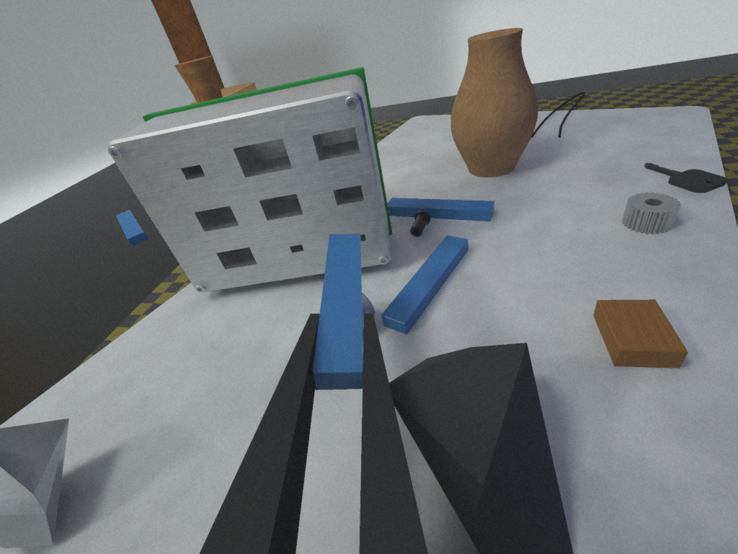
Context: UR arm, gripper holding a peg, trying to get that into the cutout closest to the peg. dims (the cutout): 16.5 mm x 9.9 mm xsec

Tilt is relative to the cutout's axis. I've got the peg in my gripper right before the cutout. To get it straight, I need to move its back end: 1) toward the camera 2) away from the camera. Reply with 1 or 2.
2
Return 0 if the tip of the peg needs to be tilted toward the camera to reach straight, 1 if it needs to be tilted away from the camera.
0
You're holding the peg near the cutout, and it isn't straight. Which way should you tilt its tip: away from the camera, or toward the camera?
toward
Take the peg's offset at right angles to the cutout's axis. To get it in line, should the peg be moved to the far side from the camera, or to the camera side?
To the camera side, 7.2 mm.
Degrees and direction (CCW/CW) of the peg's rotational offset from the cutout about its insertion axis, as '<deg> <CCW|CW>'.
11 CW
